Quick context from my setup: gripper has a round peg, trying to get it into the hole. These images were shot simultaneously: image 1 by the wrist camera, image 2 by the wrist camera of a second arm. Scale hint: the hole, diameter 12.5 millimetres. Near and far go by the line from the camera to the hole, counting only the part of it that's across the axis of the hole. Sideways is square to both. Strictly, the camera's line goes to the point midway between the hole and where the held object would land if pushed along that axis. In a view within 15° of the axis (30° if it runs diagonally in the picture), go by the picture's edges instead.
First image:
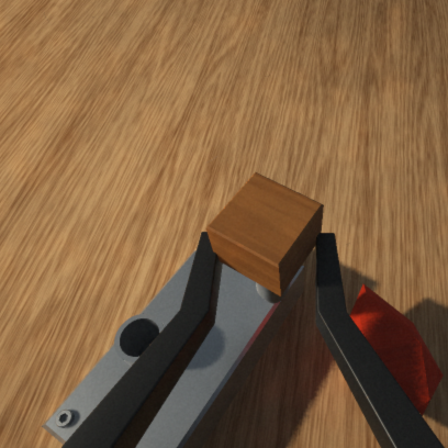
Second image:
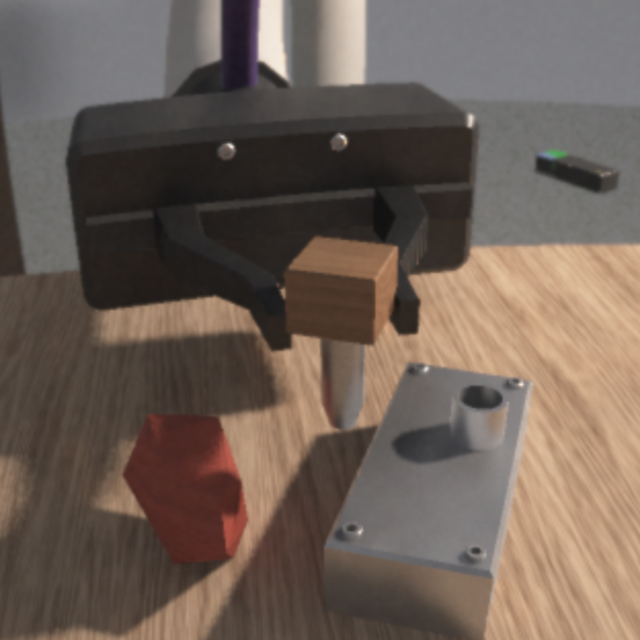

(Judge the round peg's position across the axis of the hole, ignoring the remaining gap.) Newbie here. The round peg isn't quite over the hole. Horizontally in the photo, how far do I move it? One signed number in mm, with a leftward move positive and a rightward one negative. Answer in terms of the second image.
-35.9 mm
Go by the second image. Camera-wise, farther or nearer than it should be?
Nearer
